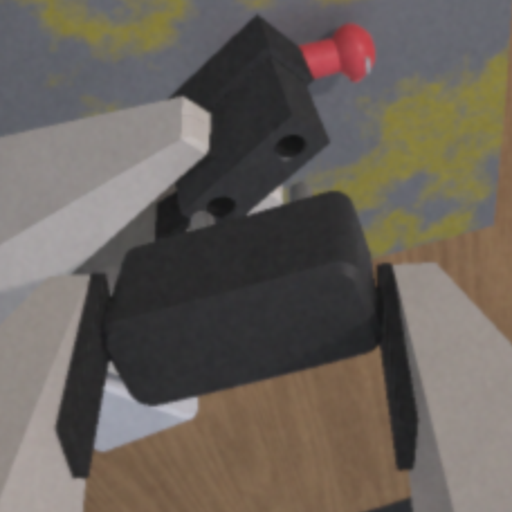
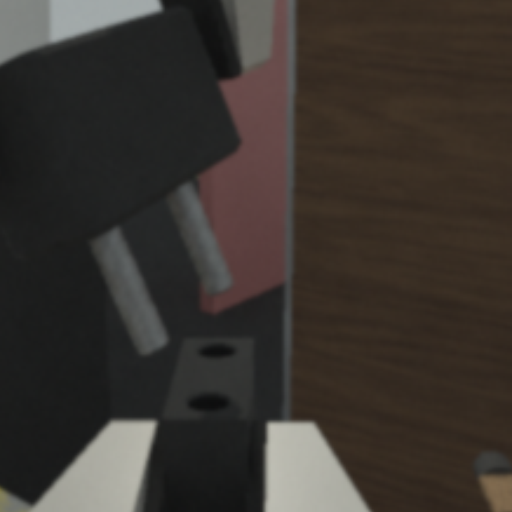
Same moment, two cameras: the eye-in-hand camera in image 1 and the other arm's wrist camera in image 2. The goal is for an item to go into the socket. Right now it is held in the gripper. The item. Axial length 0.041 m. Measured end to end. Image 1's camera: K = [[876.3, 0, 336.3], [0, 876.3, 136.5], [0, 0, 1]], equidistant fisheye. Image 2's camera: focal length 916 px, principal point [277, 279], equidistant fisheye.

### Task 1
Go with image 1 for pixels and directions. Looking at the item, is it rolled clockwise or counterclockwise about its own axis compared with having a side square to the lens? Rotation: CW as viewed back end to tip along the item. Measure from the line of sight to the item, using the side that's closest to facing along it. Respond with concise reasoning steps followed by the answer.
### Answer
Across its tip, its midline runs from [192, 223] to [311, 188]
Square to the camera, that would run from [188, 199] to [314, 212]
So it's rolled about 24° counterclockwise
=> counterclockwise

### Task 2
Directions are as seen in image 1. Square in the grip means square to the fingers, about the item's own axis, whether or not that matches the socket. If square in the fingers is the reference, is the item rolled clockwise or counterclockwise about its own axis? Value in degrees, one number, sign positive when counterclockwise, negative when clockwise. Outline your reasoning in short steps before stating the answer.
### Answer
Across its tip, its midline runs from [192, 223] to [311, 188]
Square in the fingers, that would run from [188, 207] to [314, 204]
So it's rolled about 16° counterclockwise
=> 16

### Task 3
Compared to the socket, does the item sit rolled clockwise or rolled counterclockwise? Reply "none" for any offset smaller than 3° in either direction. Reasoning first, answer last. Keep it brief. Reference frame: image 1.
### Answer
Across its tip, its midline runs from [192, 223] to [311, 188]
Matched to the socket, that would run from [208, 244] to [296, 166]
So it's rolled about 26° clockwise
=> clockwise

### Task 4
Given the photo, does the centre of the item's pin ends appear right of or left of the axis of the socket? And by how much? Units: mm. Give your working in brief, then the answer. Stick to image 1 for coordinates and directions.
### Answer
Tip at [251, 206], socket at [254, 178]
Gap along the axis ≈ 8.8 mm
Pushed straight in, it lands at [241, 174]
Its miss has a component of 11.2 px left
Scale that way ≈ 5.26 px/mm
Offset = 11.2 / 5.26 = 2.1 mm
=> left, 2.1 mm

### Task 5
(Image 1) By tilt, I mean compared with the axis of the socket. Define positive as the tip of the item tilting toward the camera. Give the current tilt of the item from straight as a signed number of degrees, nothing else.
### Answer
-19

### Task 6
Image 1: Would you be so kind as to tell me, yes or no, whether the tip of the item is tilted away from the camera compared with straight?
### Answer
Yes

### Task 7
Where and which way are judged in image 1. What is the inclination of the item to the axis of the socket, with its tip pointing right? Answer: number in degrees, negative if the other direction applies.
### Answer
10

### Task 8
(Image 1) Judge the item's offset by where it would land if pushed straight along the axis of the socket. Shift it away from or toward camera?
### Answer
Away

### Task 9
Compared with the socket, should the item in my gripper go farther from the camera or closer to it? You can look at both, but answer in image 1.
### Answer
It should go farther from the camera.
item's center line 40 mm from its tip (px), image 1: [239, 339]
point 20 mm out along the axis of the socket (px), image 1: [278, 254]
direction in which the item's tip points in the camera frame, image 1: [-0.04, -0.41, 0.91]
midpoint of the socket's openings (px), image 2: [212, 374]
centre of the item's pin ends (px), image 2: [190, 318]
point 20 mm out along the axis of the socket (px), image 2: [209, 238]
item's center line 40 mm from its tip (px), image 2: [77, 50]
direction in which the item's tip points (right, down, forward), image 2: [0.36, 0.90, 0.25]
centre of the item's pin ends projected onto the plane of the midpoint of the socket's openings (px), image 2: [192, 375]

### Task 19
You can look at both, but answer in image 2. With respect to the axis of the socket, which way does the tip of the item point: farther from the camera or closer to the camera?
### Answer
closer

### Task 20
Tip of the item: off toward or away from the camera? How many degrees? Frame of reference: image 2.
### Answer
Toward, 3°

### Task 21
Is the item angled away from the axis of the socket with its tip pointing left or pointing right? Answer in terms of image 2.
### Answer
right

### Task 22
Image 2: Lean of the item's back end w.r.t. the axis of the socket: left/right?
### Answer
left
